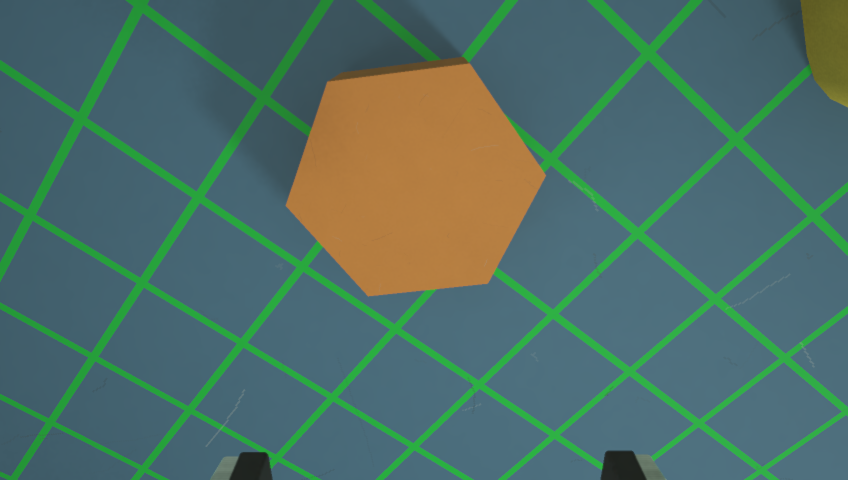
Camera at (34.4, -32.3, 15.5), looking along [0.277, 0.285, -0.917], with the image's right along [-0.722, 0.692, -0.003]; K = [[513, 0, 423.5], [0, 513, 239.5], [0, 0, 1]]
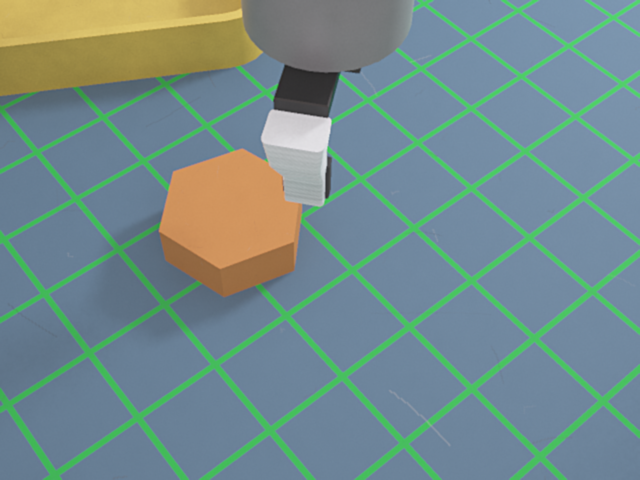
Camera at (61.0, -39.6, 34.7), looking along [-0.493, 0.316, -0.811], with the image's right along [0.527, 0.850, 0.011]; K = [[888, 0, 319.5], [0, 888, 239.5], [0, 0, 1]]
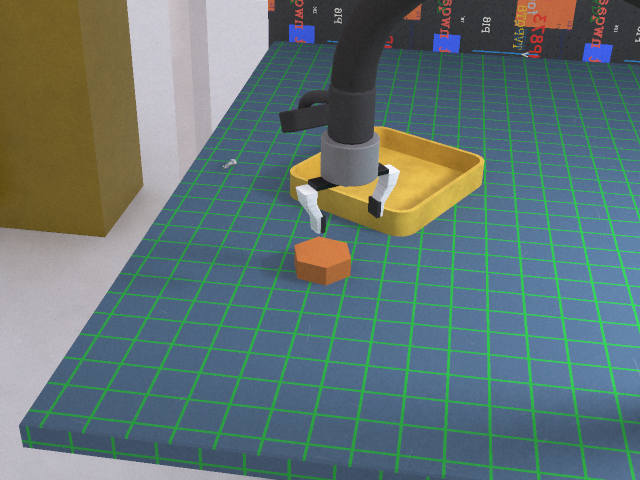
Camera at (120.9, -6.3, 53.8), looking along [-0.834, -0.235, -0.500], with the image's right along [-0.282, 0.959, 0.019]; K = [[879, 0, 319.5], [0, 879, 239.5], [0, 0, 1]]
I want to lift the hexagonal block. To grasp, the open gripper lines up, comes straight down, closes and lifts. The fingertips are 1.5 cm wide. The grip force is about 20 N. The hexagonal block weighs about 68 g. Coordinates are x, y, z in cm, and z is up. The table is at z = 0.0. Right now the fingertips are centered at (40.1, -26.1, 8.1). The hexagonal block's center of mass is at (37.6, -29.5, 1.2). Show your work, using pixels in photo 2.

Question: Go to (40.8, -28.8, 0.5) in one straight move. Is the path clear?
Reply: Path of the gripper's tip: (324, 125) to (279, 270)
Height above the table: 8.1 cm to 0.5 cm
After 6.2 cm, a finger hits the hexagonal block at (287, 181).
Answer: No
